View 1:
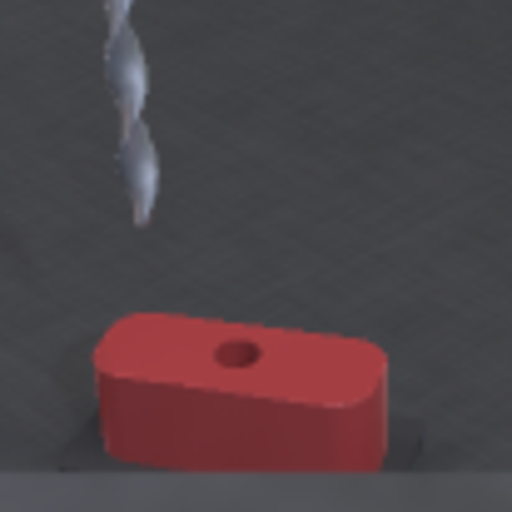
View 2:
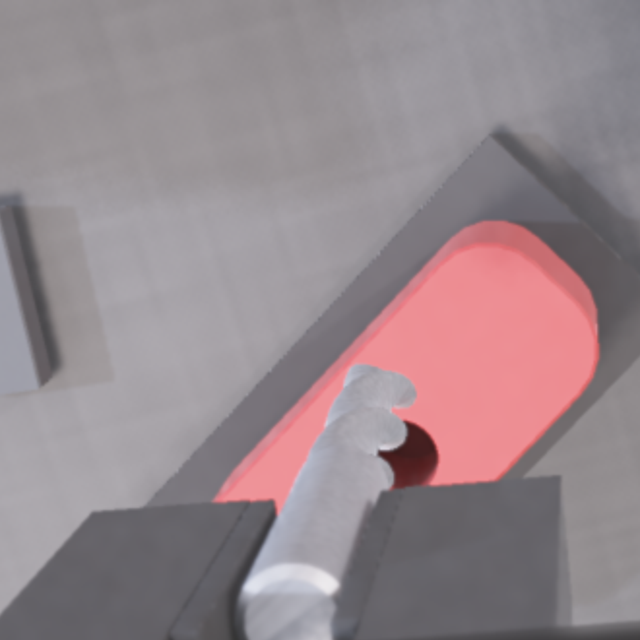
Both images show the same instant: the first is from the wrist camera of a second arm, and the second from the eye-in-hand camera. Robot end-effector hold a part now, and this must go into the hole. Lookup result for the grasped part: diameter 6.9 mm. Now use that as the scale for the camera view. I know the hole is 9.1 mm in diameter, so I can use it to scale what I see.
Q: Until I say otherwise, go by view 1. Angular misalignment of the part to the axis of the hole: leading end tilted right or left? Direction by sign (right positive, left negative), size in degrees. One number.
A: 1.4

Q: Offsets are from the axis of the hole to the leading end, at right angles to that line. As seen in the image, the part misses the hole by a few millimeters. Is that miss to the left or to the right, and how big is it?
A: To the left, 14.5 mm

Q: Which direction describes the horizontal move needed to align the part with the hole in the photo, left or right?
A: Right

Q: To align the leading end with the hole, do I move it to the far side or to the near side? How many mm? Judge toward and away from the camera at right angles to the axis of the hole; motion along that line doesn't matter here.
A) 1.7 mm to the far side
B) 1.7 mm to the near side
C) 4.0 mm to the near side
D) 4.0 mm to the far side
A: D

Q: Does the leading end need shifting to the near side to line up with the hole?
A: no

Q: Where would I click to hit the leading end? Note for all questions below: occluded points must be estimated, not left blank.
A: (143, 216)

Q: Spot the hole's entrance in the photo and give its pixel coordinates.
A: (237, 353)

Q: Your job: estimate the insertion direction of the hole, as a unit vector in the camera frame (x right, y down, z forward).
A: [0.12, 0.76, 0.64]

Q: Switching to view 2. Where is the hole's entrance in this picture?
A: (398, 458)

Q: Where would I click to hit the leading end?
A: (381, 386)

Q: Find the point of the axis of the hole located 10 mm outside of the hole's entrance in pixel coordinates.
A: (390, 480)

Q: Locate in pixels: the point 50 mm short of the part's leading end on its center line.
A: (333, 514)

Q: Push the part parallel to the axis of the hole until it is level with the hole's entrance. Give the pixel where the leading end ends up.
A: (409, 326)

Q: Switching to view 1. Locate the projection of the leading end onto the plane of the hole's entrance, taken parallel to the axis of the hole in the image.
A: (159, 373)
